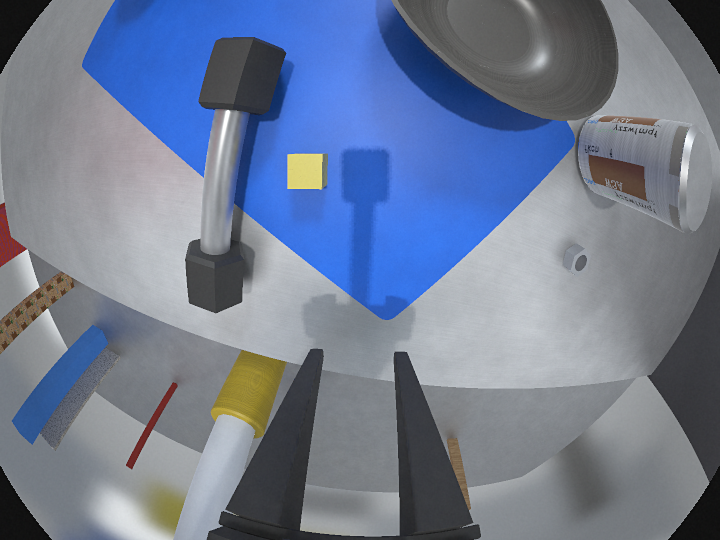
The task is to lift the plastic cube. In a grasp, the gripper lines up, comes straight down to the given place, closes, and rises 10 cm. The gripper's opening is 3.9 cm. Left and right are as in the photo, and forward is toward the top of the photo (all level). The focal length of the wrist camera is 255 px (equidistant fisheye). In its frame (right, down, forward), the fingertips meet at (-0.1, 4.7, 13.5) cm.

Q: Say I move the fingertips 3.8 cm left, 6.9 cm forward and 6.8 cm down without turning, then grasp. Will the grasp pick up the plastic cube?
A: No
